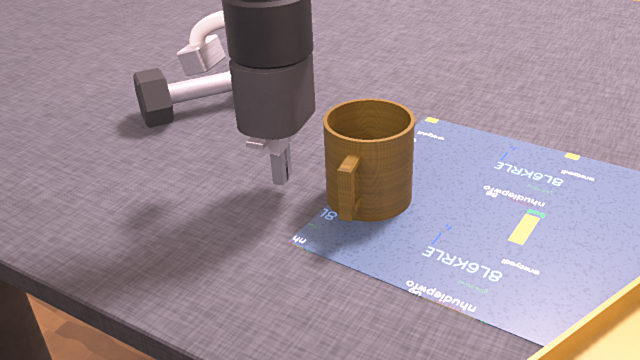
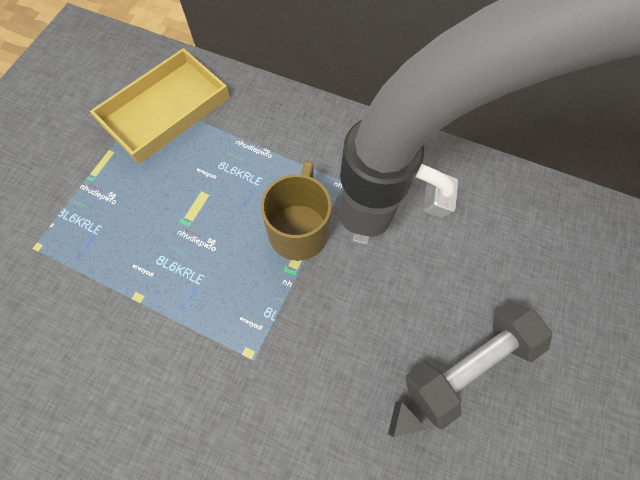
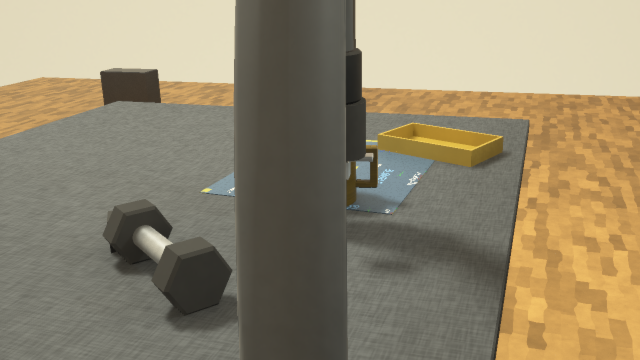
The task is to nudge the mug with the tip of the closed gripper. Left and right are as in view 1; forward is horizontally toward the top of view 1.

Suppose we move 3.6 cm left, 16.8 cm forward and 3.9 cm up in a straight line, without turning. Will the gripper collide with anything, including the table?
No.
